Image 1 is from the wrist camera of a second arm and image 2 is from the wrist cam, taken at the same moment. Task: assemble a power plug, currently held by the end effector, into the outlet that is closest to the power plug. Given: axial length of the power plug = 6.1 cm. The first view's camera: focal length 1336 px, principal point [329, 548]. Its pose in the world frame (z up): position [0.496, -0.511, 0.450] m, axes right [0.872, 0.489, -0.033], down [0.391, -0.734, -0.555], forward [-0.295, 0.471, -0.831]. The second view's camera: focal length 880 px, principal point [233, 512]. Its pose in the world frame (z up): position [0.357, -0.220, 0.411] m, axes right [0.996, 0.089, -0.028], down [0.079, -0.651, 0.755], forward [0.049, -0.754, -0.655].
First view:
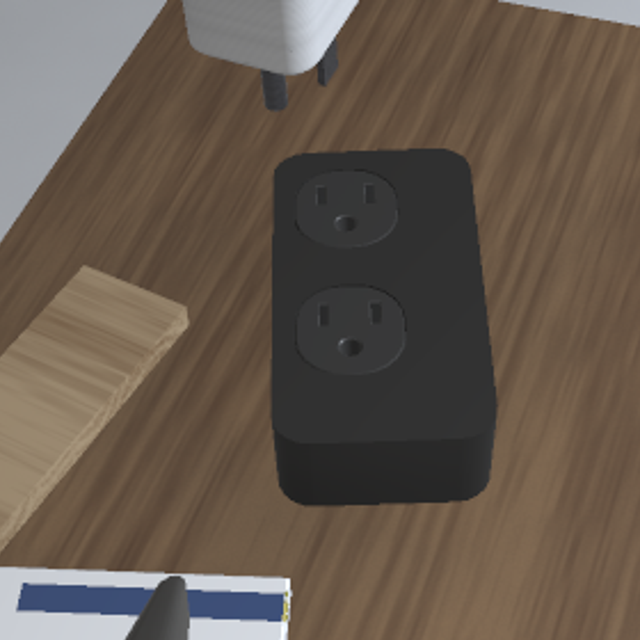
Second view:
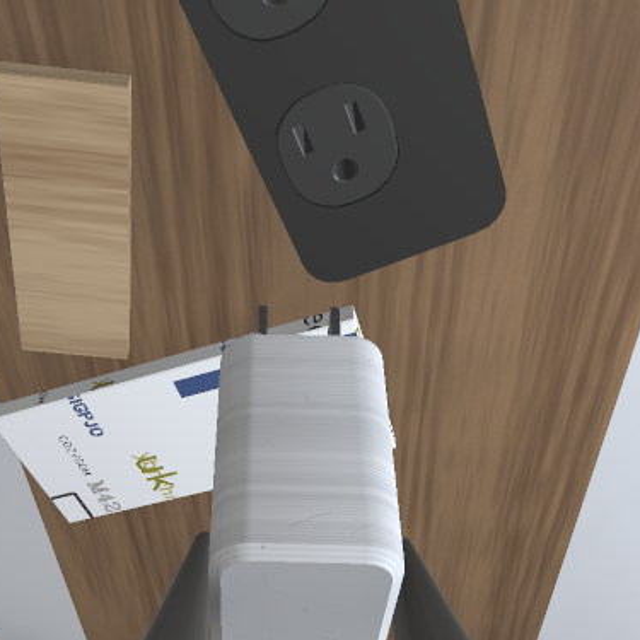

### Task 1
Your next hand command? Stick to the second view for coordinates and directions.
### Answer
Tilt the power plug's back end 3° to the near side, pivoting on its tip. Roll it 25° counterclockwise, as seen from its back end. Shift the power plug 10.9 mm right and 1.2 mm to the near side. Then guide it straight in.
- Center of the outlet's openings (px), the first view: [349, 328]
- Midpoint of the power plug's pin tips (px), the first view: [289, 86]
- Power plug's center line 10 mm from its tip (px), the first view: [284, 44]
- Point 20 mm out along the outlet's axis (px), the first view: [348, 268]
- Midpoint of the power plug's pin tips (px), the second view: [296, 340]
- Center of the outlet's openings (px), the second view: [337, 148]
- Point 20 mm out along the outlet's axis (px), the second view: [341, 193]
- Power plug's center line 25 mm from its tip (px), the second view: [297, 440]
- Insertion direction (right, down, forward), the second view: [0.03, -0.75, 0.66]
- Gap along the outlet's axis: 68.3 mm
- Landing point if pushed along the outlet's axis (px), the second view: [290, 158]
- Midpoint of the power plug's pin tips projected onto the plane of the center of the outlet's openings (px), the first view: [305, 323]
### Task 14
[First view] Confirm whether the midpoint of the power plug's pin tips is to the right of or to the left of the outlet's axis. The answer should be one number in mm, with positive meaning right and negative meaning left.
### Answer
-10.7
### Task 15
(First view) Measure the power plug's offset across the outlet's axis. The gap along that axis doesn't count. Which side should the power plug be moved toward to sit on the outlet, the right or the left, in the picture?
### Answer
right
